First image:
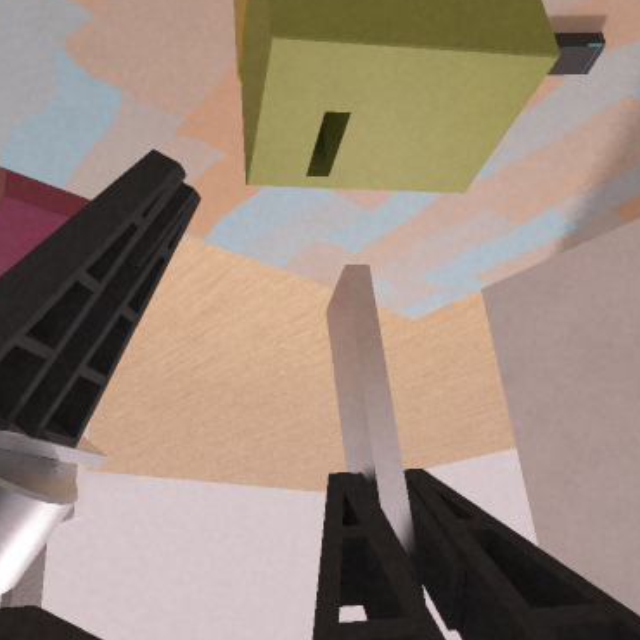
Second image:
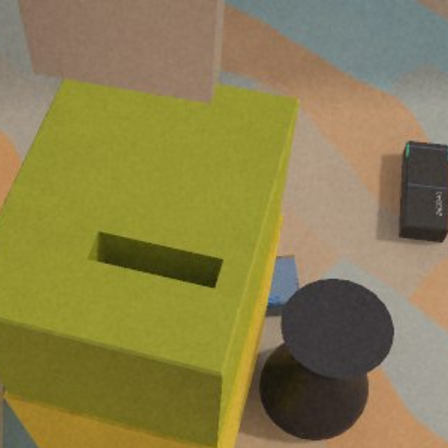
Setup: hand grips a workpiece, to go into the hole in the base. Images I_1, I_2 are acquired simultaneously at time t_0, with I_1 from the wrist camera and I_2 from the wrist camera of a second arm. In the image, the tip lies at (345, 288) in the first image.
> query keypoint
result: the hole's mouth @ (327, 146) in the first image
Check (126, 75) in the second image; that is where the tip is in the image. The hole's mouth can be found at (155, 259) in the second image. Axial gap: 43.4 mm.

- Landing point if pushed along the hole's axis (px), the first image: (328, 143)
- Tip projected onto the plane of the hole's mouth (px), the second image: (148, 257)
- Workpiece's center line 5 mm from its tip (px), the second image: (124, 42)
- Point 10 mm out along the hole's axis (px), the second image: (151, 227)
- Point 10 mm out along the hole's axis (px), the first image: (330, 177)
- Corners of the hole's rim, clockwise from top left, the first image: (325, 111), (351, 112), (328, 176), (305, 175)
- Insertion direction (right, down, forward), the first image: [-0.05, -0.91, 0.41]
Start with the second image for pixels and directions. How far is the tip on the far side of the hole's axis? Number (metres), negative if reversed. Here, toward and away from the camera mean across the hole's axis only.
0.0005
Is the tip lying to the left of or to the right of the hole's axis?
Left
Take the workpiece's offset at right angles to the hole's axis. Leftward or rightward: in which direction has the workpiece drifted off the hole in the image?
Leftward
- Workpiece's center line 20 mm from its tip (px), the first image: (357, 369)
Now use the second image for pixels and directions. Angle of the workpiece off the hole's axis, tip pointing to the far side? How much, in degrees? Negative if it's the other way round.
-1
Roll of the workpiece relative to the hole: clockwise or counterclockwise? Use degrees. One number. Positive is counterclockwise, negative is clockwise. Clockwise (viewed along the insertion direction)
3
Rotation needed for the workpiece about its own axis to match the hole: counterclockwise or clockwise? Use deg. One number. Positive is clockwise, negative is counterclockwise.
3
